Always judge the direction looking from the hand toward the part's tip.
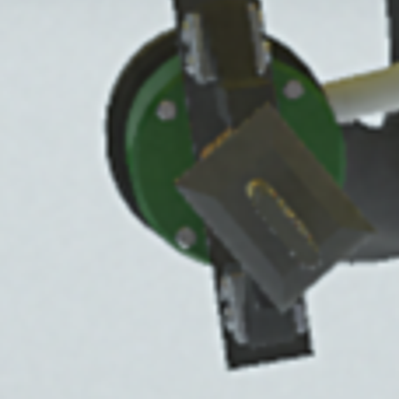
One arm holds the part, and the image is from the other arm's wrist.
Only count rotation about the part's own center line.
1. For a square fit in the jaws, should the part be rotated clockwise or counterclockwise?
counterclockwise
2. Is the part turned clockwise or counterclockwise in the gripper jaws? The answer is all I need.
clockwise
